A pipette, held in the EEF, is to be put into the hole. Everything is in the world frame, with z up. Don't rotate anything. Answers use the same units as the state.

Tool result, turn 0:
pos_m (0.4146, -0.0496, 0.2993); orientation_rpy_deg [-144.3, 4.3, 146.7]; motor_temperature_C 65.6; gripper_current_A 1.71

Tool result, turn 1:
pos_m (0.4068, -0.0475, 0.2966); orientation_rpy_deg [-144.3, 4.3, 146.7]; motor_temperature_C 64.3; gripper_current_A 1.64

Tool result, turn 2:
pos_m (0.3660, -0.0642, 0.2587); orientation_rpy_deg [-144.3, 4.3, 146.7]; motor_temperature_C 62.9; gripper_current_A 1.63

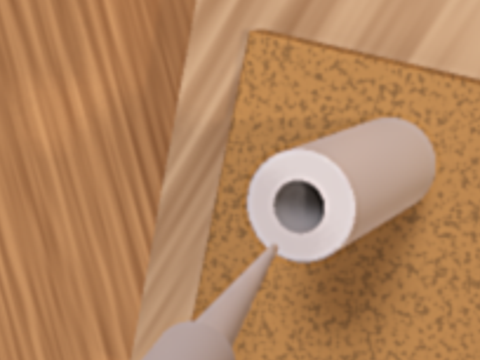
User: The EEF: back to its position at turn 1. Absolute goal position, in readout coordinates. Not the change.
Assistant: (0.4068, -0.0475, 0.2966)
